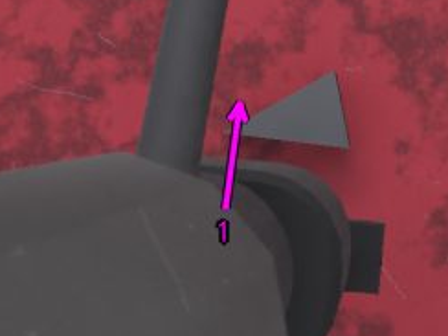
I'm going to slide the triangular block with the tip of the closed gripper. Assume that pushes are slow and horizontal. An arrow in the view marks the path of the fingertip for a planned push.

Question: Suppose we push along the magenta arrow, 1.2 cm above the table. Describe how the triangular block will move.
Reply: It slides, and turns clockwise by about 35° (seen from above).

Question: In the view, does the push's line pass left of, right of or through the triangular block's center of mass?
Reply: Left of it

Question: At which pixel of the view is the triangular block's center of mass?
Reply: (304, 117)

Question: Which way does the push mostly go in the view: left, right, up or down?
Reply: up
